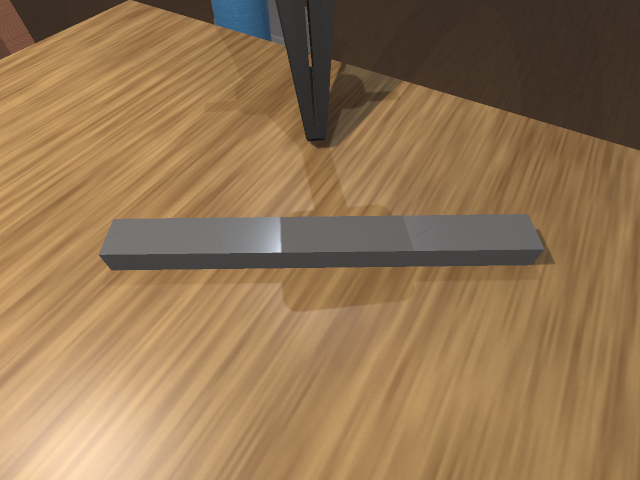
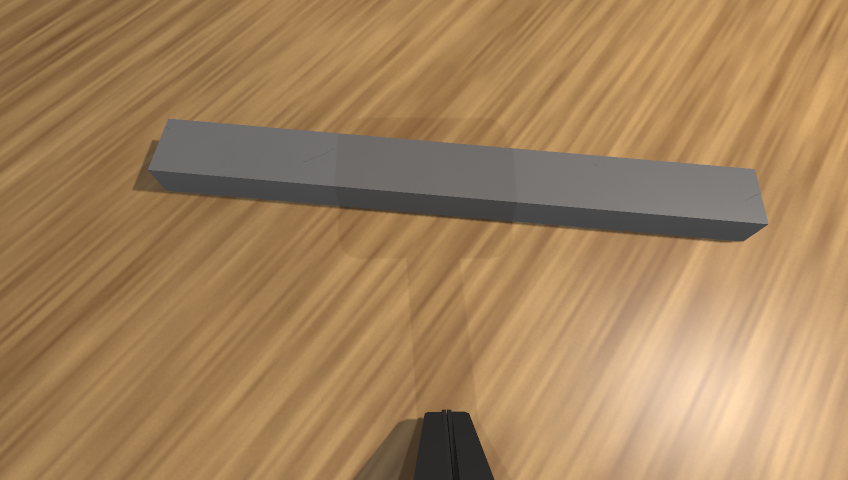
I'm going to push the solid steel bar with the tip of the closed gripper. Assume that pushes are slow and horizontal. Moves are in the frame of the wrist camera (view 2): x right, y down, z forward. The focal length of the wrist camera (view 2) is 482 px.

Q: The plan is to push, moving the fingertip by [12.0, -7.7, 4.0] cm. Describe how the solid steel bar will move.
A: It slides, and turns counterclockwise by about 10° (seen from above).

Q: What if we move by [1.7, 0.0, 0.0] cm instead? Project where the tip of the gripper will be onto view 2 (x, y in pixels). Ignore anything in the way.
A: [506, 422]

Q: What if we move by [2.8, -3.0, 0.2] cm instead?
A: [541, 316]
